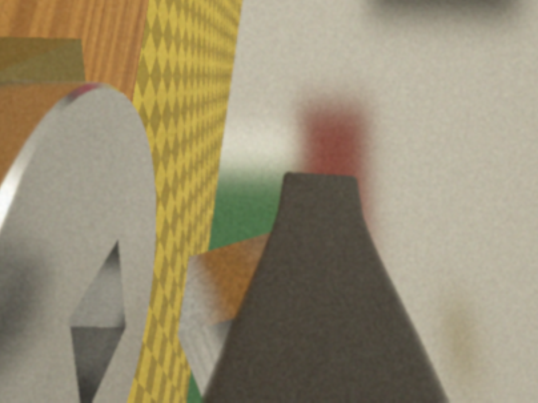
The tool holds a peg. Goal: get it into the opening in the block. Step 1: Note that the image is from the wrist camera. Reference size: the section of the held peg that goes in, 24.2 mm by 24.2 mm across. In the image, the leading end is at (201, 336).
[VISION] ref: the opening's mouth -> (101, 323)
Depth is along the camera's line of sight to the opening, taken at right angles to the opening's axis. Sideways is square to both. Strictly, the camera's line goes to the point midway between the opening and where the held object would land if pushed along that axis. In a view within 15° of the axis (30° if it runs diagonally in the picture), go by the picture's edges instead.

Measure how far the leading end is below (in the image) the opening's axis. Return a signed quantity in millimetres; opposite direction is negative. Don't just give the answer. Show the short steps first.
Leading end at (201, 336), opening at (101, 323)
Gap along the axis ≈ 20.9 mm
Pushed straight in, it lands at (104, 335)
Its miss has a component of 11.9 px toward the bottom of the picture
Scale that way ≈ 5.36 px/mm
Offset = 11.9 / 5.36 = 2.2 mm
Answer: 2.2
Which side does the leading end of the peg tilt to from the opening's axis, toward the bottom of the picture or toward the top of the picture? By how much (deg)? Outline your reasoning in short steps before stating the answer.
Leading end at (201, 336)
10 mm back along its center line: (246, 322)
If it were straight, that would be at (248, 337)
The difference has a component of 14.6 px toward the top of the picture
At about 5.21 px/mm, that's 14.6 / 5.21 = 2.8 mm
Its rear end leans asin(2.8 / 10) = 16° that way, so its leading end points toward the bottom of the picture
Answer: 16° down
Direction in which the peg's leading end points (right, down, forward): [-0.96, 0.27, -0.06]
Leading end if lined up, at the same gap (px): (200, 325)
